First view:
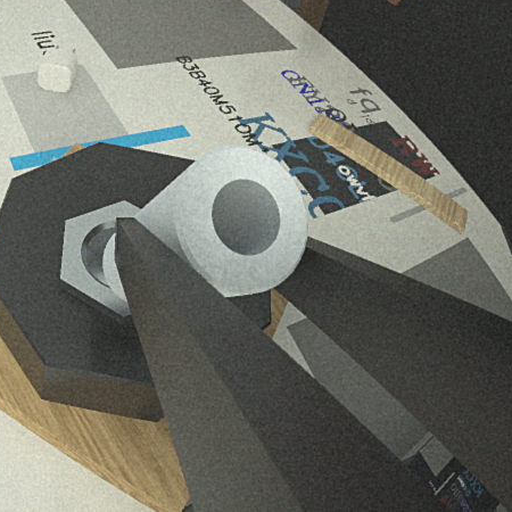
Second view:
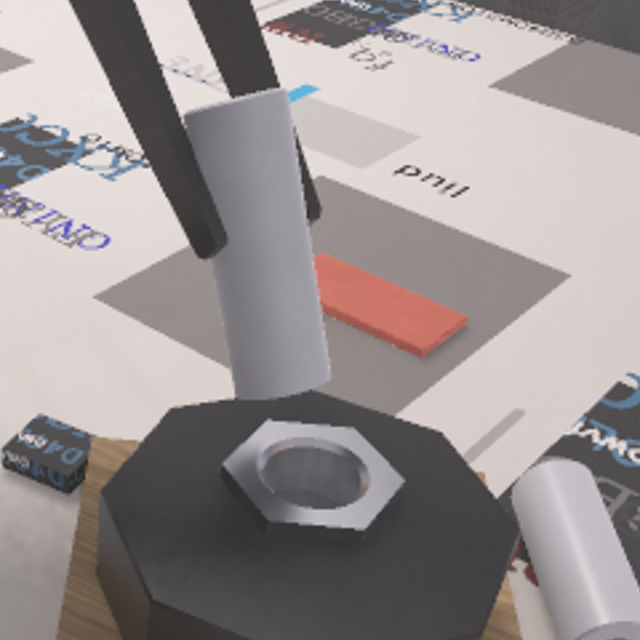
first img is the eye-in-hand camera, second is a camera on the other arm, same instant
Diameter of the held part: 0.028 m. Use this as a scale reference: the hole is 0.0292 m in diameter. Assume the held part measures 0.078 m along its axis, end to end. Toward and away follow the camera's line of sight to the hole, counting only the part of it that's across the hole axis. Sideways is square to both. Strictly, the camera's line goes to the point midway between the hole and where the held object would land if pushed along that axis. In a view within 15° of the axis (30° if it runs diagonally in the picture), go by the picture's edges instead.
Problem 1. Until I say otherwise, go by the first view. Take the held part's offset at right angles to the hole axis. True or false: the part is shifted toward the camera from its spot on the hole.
True

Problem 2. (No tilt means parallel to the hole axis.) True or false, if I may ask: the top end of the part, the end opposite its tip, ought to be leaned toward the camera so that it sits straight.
False

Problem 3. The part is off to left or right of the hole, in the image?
Right

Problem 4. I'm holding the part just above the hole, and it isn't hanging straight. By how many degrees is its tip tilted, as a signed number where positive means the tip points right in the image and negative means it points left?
-10.6°
